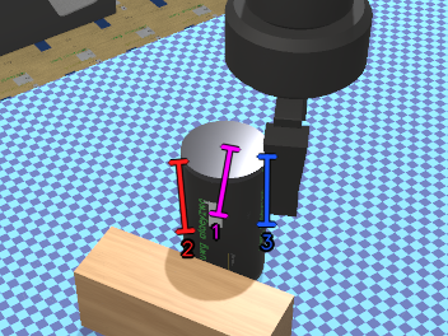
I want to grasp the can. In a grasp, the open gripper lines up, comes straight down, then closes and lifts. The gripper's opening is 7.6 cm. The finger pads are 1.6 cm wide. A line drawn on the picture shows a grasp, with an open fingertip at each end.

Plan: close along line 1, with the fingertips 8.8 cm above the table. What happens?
It's held firmly, and lifts cleanly.
